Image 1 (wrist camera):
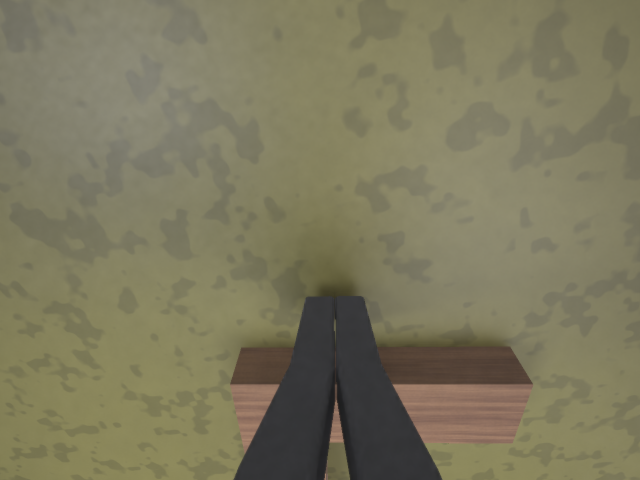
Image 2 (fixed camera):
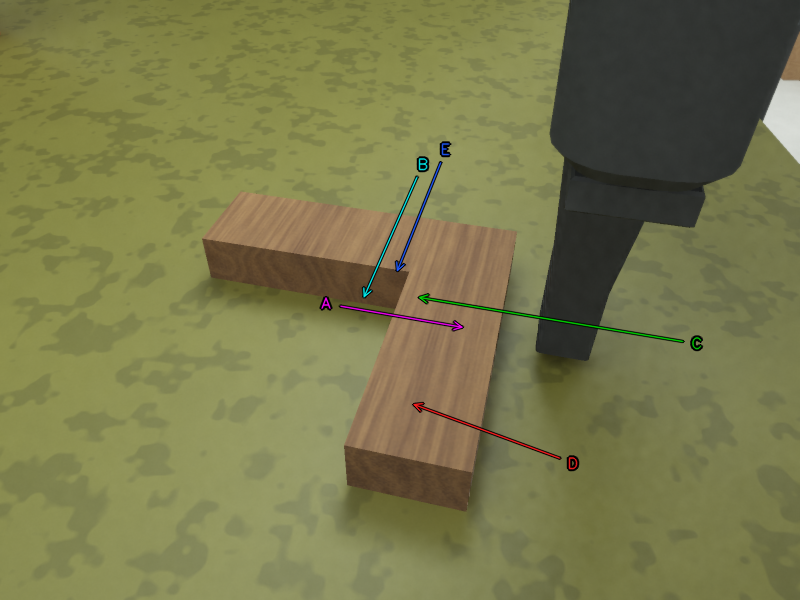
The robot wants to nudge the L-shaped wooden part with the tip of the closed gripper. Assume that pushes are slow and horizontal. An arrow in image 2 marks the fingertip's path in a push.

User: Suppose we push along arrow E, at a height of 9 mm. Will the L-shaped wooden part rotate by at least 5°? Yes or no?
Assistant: No
